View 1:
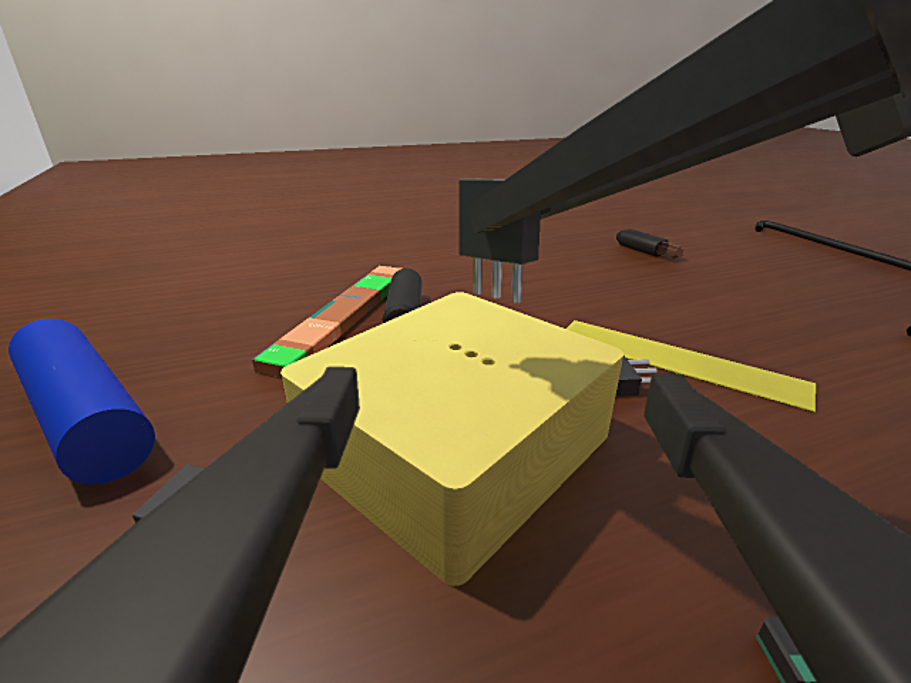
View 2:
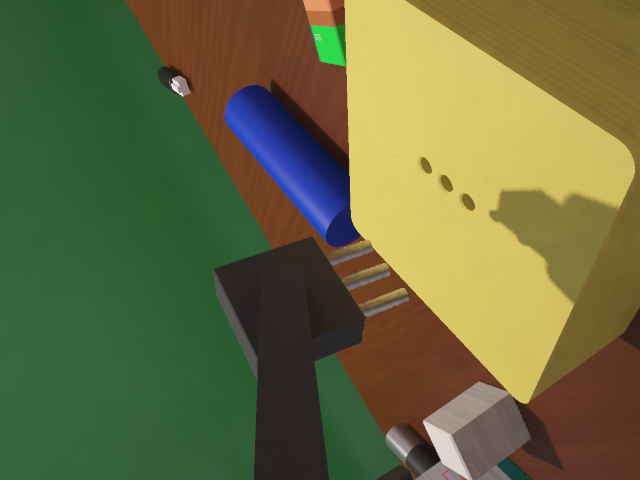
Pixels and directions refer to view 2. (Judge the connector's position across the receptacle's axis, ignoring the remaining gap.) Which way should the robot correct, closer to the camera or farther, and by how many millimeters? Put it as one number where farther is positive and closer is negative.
+4.6 mm
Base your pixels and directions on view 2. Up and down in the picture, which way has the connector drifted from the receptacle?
Down
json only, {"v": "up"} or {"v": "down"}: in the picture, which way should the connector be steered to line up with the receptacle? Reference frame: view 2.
{"v": "up"}
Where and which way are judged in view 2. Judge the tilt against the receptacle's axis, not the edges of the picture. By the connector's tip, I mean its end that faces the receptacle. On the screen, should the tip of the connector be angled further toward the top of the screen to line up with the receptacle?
Yes
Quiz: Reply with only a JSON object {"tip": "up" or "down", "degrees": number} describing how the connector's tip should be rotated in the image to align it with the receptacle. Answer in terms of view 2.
{"tip": "up", "degrees": 9}
